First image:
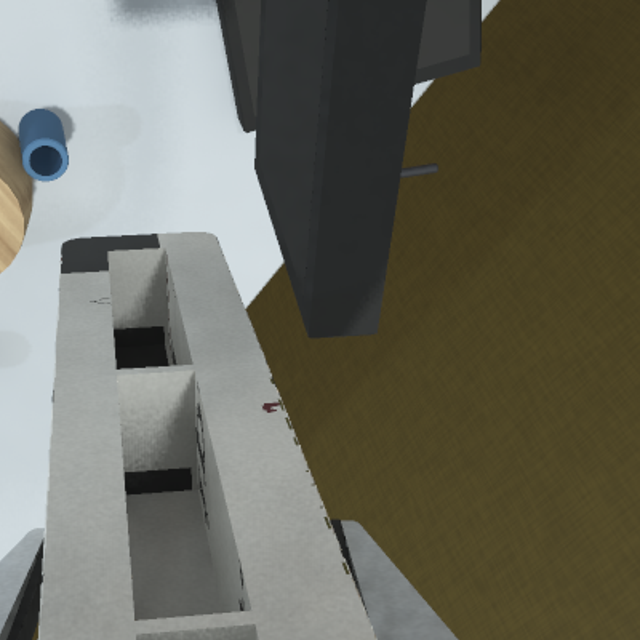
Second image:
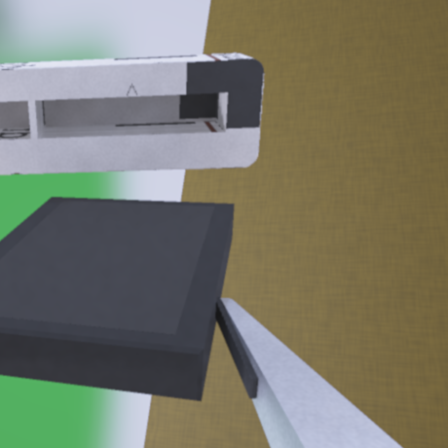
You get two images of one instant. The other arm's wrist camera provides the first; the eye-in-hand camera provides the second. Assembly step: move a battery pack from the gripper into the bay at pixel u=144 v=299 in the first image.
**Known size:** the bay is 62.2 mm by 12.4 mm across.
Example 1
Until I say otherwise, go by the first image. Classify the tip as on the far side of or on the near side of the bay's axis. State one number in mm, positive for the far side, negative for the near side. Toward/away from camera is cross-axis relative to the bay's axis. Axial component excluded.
6.5

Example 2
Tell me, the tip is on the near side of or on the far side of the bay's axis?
far side

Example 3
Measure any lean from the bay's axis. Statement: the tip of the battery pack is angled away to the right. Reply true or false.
false

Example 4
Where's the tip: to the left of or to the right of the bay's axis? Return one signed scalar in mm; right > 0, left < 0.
31.1

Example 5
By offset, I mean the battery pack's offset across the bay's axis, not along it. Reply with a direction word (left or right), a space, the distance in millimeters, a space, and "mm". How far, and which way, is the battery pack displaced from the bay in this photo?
right 31.1 mm

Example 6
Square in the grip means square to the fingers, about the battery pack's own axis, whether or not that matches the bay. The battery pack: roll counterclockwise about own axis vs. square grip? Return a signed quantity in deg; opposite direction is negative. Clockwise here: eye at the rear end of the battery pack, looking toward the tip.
0

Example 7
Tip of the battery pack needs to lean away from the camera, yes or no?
No

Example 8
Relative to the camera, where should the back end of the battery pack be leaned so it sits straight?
Away from the camera

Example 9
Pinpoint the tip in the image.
[308, 245]

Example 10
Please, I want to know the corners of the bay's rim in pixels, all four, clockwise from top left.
[107, 251], [165, 248], [193, 364], [116, 369]

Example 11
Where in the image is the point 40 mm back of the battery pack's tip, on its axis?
[326, 25]

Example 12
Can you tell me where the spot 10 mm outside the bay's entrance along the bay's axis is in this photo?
[141, 247]

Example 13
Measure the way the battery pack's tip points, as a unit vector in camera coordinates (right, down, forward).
[0.00, 0.72, 0.69]

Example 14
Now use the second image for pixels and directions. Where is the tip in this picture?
[139, 216]

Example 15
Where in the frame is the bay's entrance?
[130, 116]

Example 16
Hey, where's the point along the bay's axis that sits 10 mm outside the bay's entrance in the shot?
[130, 121]

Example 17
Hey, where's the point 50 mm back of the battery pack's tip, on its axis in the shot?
[102, 274]

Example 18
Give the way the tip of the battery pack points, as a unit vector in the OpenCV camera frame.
[0.29, -0.40, 0.87]

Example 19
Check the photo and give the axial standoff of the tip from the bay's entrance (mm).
8.0 mm

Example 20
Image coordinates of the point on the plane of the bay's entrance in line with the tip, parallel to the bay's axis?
[139, 208]

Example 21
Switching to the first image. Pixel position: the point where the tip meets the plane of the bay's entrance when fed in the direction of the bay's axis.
[307, 285]

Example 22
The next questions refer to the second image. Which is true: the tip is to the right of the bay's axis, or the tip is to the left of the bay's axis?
right

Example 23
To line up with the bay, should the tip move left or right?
left
